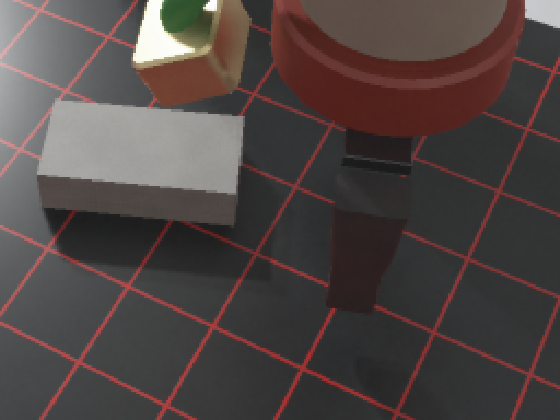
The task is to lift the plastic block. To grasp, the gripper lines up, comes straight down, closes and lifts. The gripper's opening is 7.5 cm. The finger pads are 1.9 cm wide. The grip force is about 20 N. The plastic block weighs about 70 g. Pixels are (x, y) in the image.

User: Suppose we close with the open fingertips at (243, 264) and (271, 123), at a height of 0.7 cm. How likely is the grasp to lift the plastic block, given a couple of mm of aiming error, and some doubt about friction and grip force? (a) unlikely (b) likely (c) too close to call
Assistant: a
